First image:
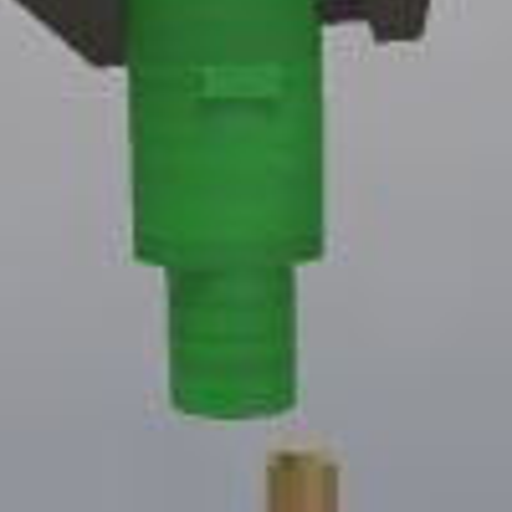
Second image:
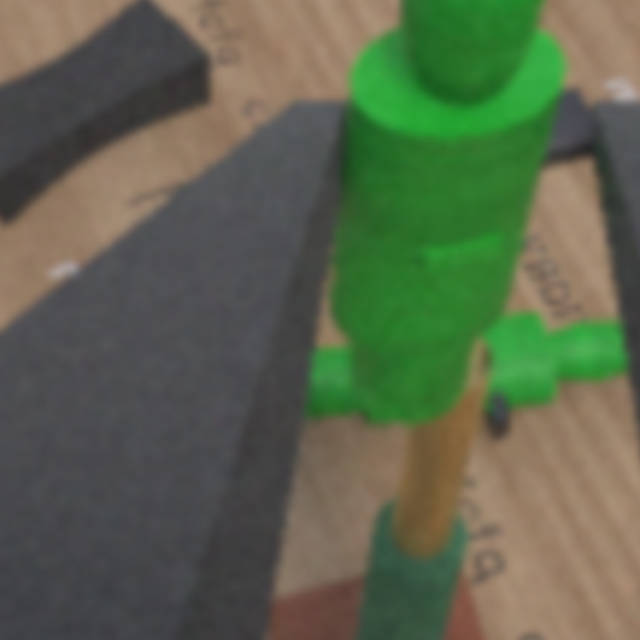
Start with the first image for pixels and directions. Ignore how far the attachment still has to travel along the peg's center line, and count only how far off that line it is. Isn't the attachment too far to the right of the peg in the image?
No
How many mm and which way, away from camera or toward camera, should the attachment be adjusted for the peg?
6 mm away from the camera.
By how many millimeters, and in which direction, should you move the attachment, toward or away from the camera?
6 mm away from the camera
